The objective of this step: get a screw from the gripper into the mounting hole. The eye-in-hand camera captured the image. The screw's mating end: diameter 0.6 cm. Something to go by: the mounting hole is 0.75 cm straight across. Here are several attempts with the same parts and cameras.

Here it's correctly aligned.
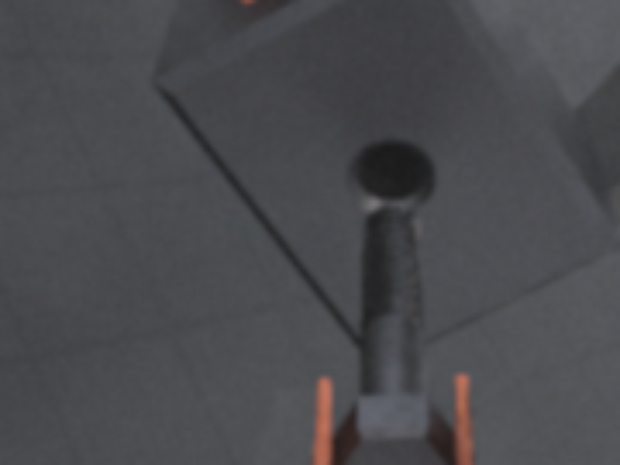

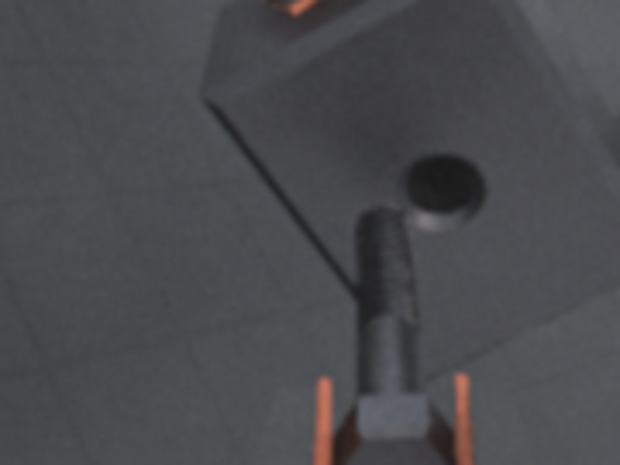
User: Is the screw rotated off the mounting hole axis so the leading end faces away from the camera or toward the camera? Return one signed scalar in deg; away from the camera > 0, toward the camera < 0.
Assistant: 0
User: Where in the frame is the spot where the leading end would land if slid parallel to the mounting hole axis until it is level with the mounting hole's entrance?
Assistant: [383, 192]

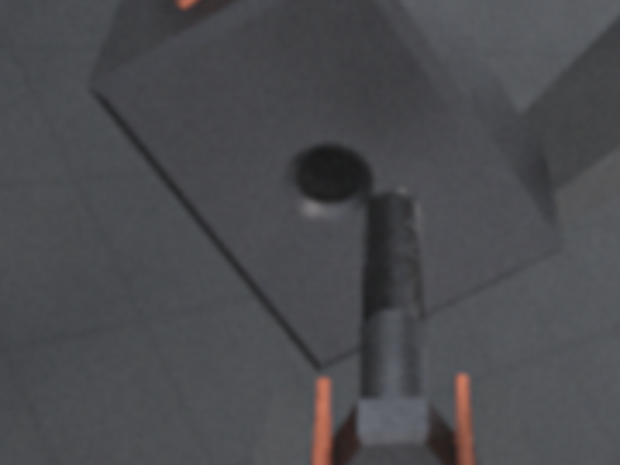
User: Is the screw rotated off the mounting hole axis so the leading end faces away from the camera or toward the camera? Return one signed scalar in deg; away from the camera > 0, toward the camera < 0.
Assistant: -3
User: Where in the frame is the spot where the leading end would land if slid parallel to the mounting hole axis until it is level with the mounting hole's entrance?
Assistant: [392, 160]

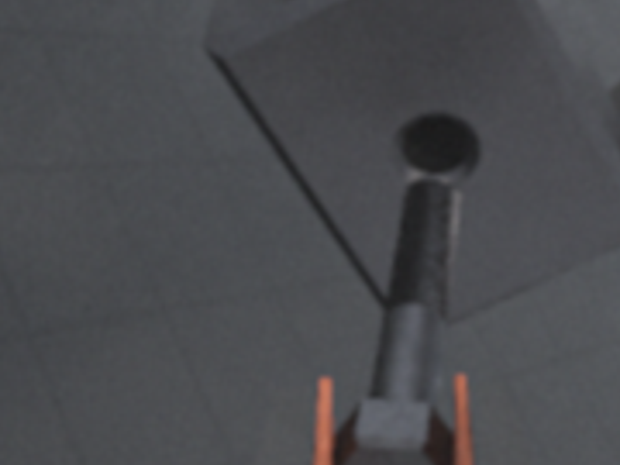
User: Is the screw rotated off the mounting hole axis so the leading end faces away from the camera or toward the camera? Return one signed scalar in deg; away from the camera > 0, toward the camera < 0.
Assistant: -6
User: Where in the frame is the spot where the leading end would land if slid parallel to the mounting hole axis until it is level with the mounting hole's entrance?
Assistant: [430, 141]
